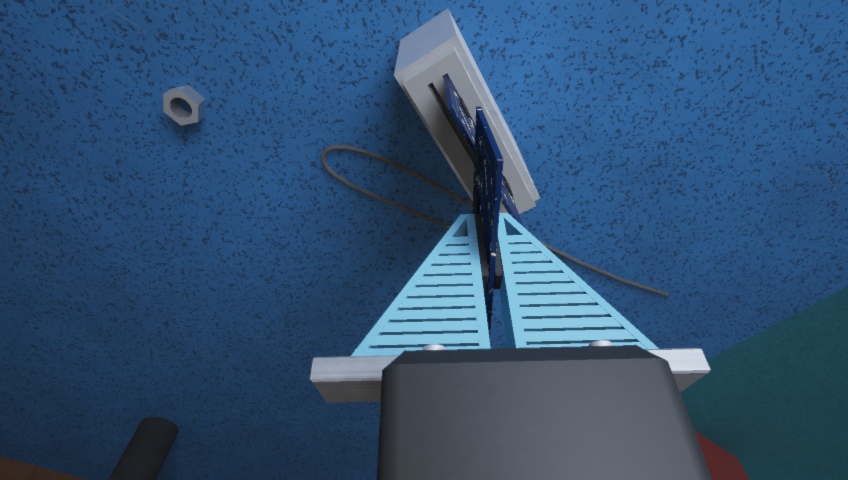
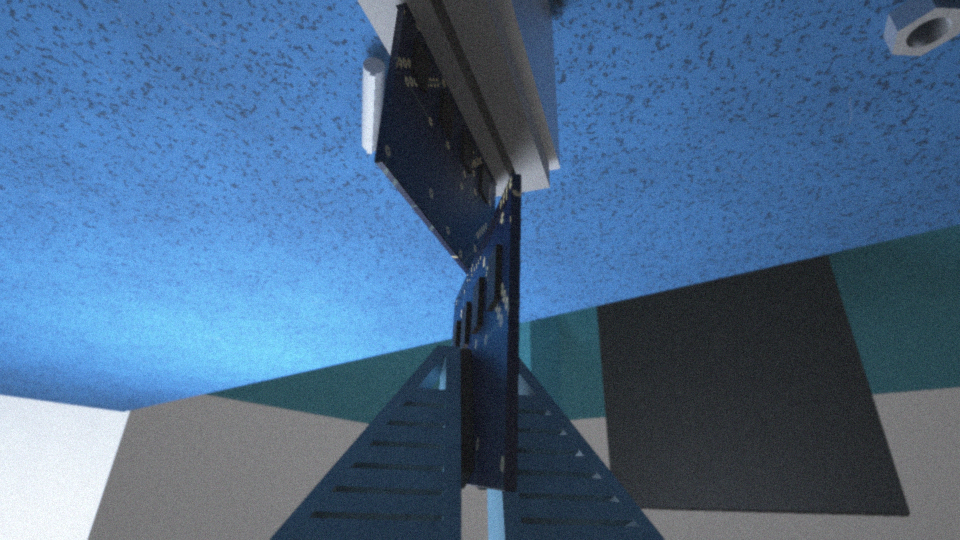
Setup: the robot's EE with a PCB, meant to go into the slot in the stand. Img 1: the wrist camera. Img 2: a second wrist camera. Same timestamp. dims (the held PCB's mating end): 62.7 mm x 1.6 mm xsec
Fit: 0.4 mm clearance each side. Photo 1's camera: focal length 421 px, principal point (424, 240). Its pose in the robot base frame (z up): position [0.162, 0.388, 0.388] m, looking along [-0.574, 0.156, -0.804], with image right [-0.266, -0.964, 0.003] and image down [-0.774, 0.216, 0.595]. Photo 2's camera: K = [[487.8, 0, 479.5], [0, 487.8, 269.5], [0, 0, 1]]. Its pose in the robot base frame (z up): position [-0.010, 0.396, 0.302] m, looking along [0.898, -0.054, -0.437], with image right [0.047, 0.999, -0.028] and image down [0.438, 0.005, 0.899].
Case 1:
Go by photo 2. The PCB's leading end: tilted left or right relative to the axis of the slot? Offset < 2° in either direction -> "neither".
neither

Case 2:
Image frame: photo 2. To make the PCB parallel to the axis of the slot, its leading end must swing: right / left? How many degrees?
Left, 1°

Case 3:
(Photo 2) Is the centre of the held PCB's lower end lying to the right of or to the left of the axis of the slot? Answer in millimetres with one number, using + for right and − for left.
0.1

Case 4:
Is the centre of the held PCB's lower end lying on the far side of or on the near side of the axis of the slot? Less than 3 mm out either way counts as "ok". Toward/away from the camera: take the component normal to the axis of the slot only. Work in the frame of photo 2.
ok

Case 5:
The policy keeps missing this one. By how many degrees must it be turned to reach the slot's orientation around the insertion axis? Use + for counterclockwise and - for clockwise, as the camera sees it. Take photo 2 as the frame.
29°

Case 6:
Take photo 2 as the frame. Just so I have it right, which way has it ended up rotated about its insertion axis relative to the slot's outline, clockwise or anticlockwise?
Clockwise

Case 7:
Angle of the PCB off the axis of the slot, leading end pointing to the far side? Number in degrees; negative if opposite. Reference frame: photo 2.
-3

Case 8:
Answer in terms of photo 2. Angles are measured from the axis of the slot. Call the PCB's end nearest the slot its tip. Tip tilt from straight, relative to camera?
3° toward the camera.
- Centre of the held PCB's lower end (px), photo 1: (475, 192)
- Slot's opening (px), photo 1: (466, 145)
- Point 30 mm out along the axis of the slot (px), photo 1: (472, 177)
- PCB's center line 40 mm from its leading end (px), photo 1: (490, 255)
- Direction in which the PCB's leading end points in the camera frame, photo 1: [-0.01, -0.55, 0.84]
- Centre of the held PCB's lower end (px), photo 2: (479, 255)
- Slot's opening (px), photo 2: (483, 108)
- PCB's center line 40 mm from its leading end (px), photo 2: (468, 456)
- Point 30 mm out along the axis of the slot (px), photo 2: (480, 210)
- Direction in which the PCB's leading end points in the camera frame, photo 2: [0.05, -0.92, 0.39]
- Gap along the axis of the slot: 41.1 mm
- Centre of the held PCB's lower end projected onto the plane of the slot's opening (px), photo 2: (483, 108)
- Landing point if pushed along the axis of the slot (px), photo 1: (465, 145)
